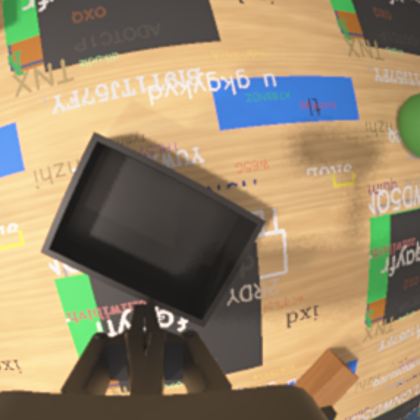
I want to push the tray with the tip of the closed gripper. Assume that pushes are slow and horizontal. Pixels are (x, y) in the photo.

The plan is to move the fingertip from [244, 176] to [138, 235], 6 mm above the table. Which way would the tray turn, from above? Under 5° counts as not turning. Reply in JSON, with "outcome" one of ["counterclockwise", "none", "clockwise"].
{"outcome": "clockwise"}
